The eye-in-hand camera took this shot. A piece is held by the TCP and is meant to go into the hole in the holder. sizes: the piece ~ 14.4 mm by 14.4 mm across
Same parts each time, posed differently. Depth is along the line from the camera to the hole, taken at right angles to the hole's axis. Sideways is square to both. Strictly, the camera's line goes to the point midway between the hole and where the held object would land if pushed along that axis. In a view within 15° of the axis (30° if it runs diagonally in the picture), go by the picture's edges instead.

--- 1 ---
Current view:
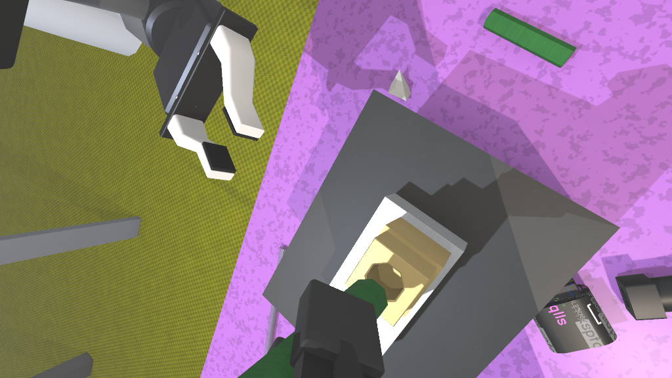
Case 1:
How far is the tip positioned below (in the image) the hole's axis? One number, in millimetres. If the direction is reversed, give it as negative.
0.0
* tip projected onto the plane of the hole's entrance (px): (383, 282)

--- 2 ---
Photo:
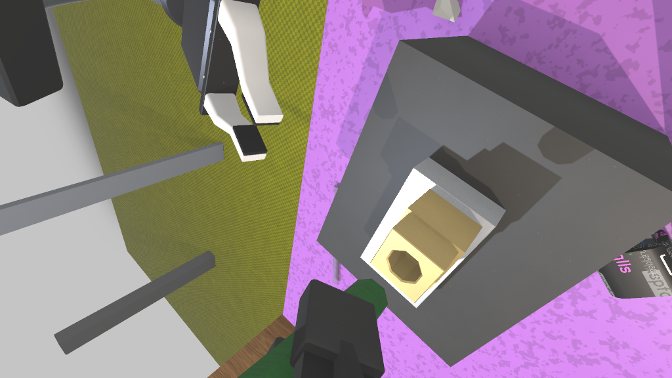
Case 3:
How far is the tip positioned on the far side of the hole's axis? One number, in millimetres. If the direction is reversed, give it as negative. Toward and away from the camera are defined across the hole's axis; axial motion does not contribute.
-4.9
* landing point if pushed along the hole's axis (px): (405, 258)

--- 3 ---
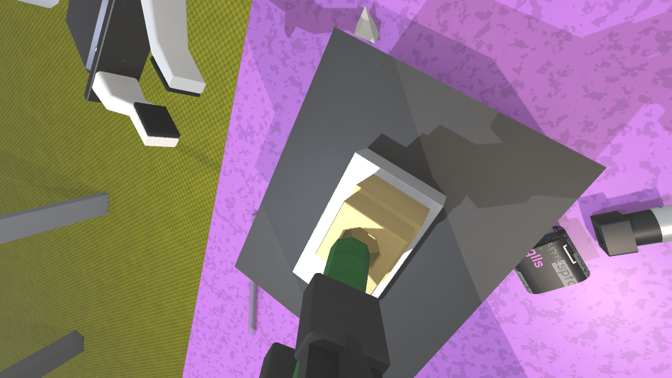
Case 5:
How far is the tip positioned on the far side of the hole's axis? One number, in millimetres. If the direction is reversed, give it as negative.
1.2
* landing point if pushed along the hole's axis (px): (353, 248)

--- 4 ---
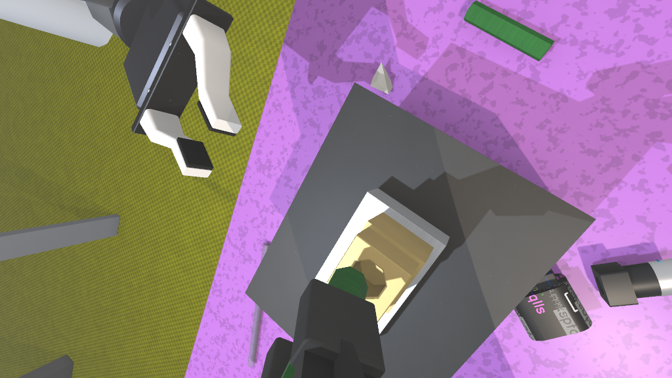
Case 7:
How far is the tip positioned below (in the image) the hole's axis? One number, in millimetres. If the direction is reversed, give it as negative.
-2.2
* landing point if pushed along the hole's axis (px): (359, 273)

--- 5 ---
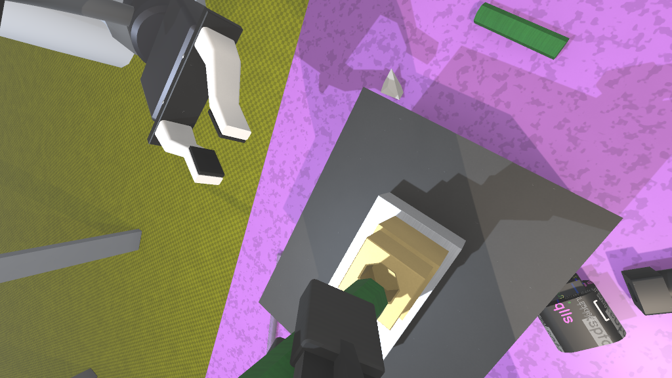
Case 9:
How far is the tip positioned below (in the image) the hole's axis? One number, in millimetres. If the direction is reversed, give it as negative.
1.7
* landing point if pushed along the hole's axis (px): (378, 287)

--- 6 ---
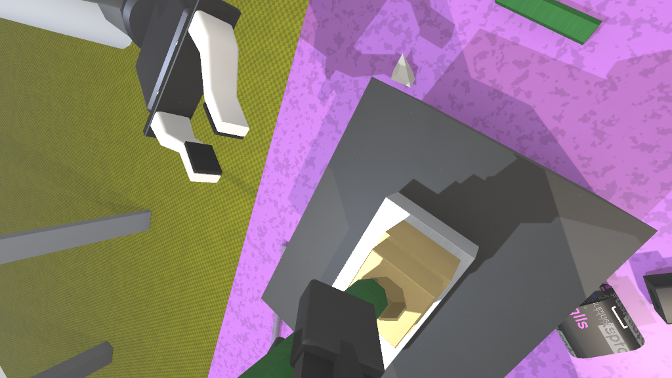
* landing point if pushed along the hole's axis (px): (371, 295)

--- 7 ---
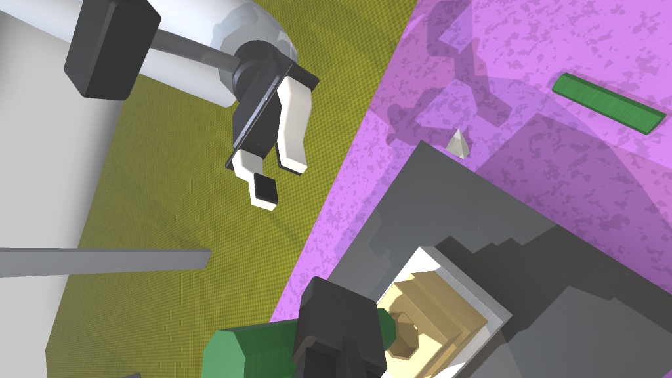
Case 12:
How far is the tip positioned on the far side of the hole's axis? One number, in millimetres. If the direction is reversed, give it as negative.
0.4
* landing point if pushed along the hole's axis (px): (392, 323)

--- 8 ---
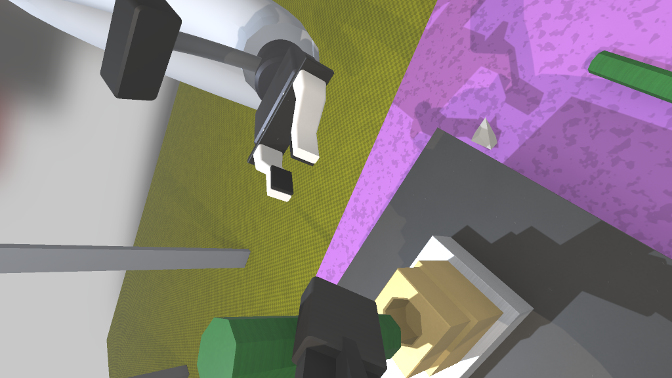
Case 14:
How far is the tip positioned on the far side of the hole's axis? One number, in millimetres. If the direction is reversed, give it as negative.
3.2
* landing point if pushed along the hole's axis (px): (397, 331)
